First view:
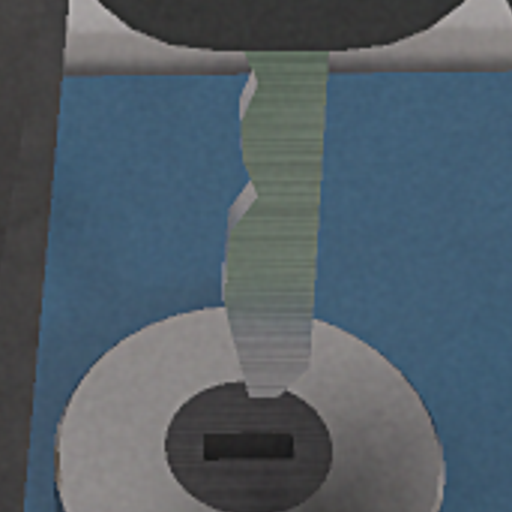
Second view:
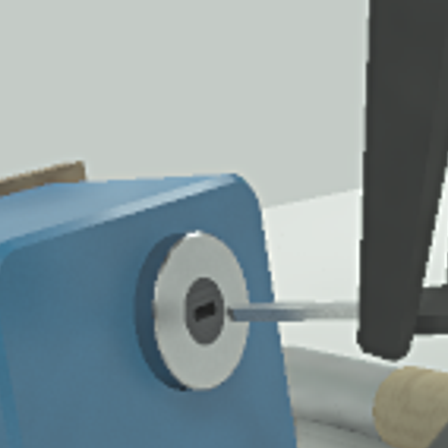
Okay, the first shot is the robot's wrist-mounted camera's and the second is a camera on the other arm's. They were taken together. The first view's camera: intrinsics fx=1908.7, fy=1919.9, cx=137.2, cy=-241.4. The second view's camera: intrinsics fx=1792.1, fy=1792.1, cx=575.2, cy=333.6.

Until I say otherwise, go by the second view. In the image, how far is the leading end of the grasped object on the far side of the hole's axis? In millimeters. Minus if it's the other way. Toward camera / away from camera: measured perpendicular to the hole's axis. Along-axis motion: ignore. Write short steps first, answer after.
The second view: tip at (230, 312), hole at (204, 311)
The first view: tip at (262, 385), hole at (248, 446)
Let g be the gap along the axis, d the offset away from the second view's camera, and s the offset downward in the second view
s ≈ 0.2 mm
In the second view it looks 4.6 mm out along the axis: 0.81 g + 0.59 d = 4.6
In the first view it looks 0.8 mm across the axis (right is positive): -0.99 d + 0.13 s = 0.8
Solving: g = 6.2 mm, d = -0.8 mm
So: -0.8

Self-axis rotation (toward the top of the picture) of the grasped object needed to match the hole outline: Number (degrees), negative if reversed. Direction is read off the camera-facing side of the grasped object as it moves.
-1
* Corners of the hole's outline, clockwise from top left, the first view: (202, 433), (292, 432), (295, 459), (204, 460)
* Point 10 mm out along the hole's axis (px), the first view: (252, 348)
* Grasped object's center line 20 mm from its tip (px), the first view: (271, 173)
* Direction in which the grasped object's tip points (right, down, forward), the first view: [0.00, 0.87, 0.49]
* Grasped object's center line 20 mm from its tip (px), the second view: (324, 310)
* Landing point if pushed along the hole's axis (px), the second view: (202, 312)
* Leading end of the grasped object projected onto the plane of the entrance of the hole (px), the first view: (259, 445)
